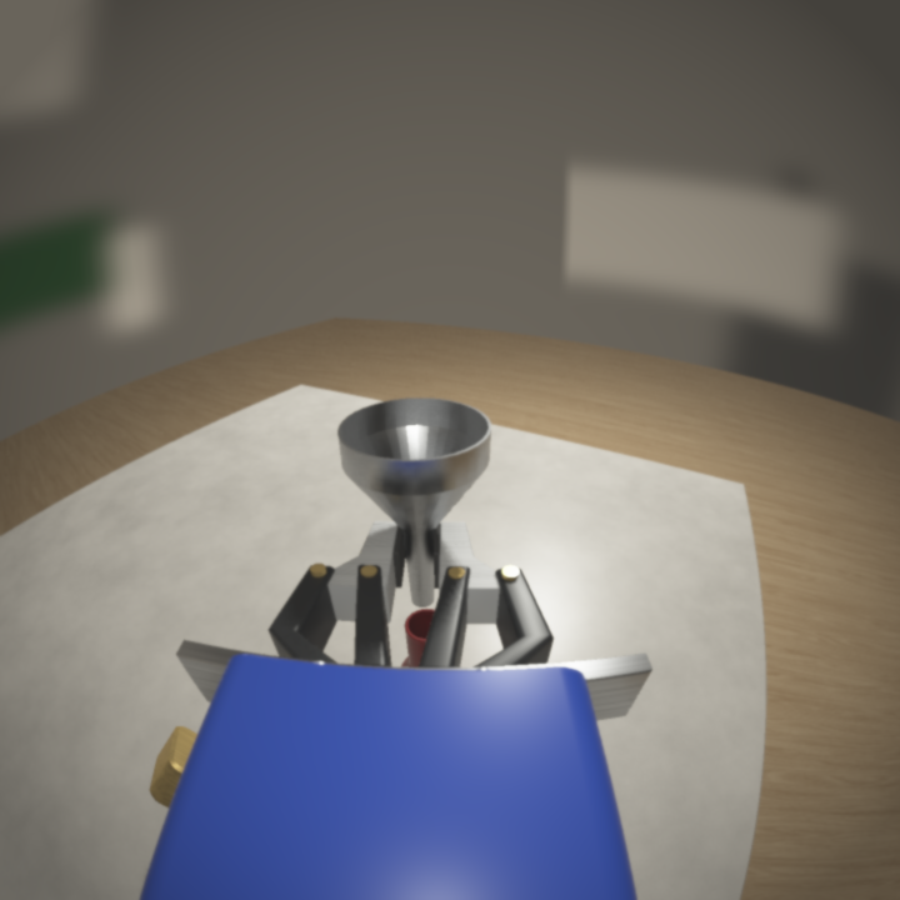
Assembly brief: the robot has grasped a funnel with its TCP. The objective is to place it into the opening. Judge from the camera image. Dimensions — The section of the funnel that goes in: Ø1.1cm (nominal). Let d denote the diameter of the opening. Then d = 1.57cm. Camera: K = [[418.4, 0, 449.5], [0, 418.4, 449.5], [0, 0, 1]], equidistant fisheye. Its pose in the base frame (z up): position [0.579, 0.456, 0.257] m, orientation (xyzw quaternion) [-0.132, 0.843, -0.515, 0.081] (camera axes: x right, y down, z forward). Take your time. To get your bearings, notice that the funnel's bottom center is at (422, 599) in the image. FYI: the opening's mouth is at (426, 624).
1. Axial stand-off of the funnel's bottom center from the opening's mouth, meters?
0.0181 m

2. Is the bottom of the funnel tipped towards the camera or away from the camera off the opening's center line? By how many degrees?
0 degrees

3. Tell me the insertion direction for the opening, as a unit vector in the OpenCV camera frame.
[0.00, 0.89, 0.46]

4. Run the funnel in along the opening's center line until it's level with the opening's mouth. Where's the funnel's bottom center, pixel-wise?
(424, 627)

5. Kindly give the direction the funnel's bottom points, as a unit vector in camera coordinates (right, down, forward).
[0.00, 0.89, 0.46]

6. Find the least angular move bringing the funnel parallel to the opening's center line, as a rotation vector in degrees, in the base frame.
[0, 0, 0]

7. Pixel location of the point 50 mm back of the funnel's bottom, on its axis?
(416, 490)

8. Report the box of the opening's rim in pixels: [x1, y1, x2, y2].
[408, 610, 445, 638]

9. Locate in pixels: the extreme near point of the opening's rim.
(427, 638)

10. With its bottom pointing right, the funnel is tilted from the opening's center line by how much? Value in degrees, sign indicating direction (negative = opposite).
0

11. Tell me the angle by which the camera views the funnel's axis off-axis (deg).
43 degrees

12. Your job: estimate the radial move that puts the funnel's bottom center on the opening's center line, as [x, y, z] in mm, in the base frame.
[-0.1, -2.2, 0.0]

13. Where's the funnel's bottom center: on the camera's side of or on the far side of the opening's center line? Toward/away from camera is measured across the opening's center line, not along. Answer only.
Camera's side

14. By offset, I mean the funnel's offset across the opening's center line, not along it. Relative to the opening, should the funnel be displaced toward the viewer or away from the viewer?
Away from the viewer

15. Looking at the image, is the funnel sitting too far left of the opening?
Yes

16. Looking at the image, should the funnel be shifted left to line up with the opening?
No
